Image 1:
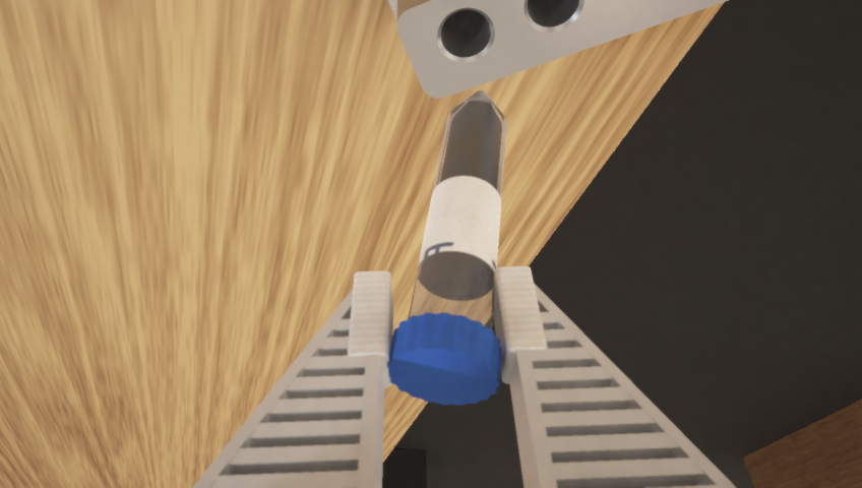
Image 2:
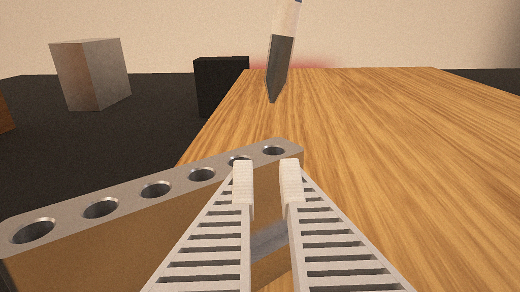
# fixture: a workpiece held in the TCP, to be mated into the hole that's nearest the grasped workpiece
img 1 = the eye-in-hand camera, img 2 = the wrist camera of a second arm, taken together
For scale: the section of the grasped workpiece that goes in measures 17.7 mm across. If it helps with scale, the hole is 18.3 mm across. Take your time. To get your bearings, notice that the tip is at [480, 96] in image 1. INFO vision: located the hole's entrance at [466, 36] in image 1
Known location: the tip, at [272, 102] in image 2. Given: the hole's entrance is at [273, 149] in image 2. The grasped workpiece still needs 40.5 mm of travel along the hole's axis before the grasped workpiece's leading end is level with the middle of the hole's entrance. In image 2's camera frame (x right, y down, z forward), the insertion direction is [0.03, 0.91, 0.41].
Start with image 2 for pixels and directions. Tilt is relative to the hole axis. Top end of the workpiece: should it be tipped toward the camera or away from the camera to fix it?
toward
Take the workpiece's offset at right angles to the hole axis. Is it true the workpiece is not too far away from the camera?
Yes
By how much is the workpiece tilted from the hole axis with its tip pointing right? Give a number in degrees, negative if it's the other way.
-10
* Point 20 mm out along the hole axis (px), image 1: [470, 65]
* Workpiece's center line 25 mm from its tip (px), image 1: [473, 145]
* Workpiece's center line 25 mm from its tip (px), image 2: [277, 69]
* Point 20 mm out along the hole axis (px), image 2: [273, 127]
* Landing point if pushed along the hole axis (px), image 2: [272, 150]
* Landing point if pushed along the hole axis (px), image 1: [470, 32]
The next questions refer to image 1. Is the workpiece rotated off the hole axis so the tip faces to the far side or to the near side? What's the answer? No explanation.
Far side
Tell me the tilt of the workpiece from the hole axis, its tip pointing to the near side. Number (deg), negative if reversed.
-2
